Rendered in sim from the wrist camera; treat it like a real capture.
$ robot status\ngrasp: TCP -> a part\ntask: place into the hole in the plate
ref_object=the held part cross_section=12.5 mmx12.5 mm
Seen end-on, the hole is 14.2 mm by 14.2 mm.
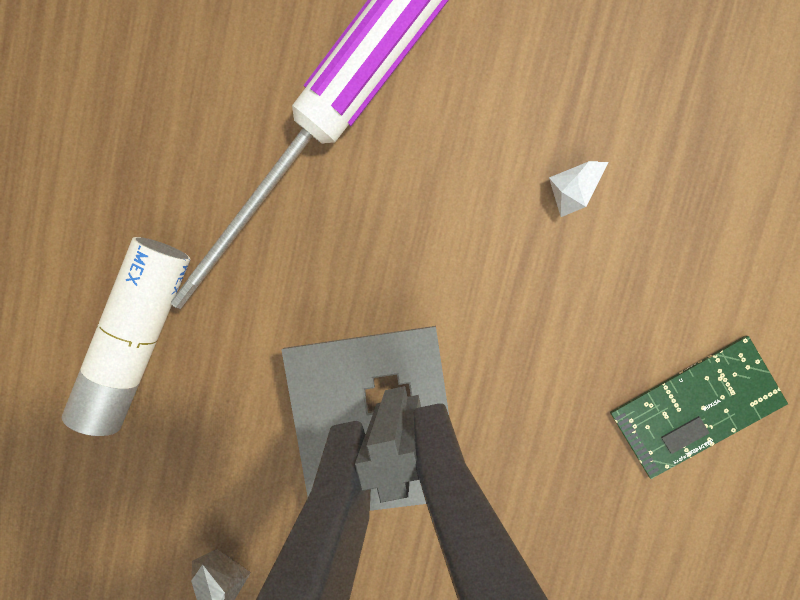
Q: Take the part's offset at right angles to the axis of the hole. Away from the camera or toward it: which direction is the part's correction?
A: Away from the camera.

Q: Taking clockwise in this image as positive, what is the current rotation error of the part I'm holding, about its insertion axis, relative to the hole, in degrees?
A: -4.2°

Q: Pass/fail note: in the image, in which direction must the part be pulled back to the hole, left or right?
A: Left
